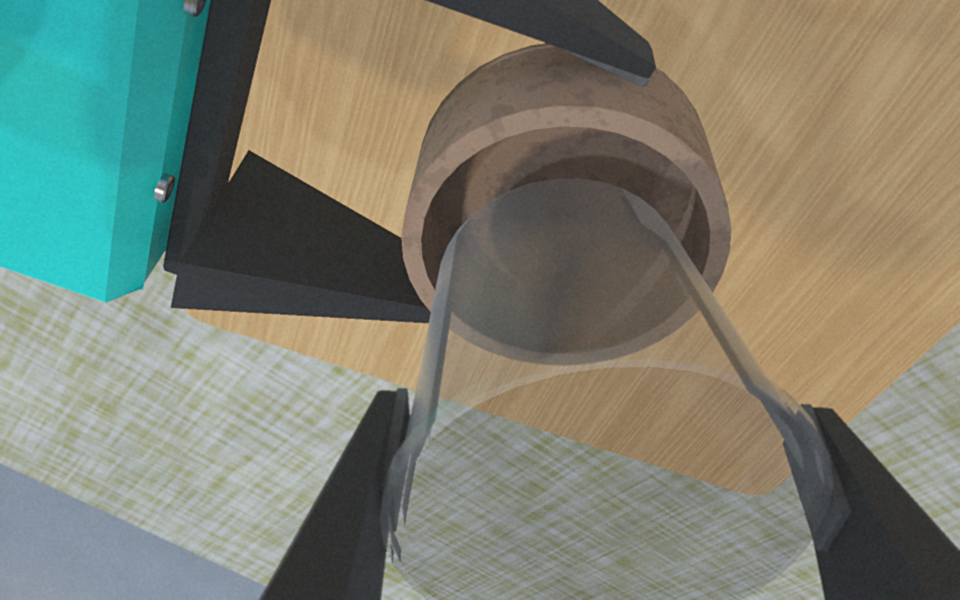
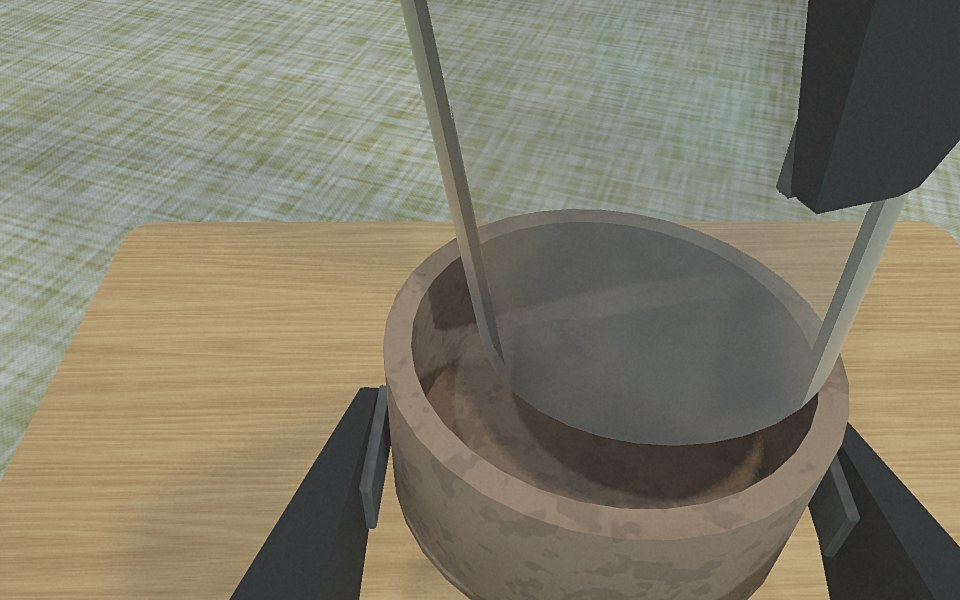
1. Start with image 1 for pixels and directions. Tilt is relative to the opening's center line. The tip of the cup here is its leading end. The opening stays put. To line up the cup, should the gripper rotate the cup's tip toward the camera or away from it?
Rotate the tip 4° toward the camera.
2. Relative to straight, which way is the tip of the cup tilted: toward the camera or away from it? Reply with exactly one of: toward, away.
away
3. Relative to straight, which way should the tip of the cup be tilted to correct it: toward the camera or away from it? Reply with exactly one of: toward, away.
toward
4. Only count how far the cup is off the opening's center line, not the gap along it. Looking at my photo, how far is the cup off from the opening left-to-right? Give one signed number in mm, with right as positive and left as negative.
-0.7 mm
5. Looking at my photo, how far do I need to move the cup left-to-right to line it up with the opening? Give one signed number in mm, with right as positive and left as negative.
+0.7 mm
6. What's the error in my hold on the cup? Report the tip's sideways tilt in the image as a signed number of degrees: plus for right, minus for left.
-6°
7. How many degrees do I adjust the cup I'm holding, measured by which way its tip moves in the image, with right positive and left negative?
6°
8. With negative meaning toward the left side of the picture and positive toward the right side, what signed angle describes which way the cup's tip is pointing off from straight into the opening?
-6°
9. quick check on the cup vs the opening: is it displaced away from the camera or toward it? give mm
away from the camera, 4.8 mm
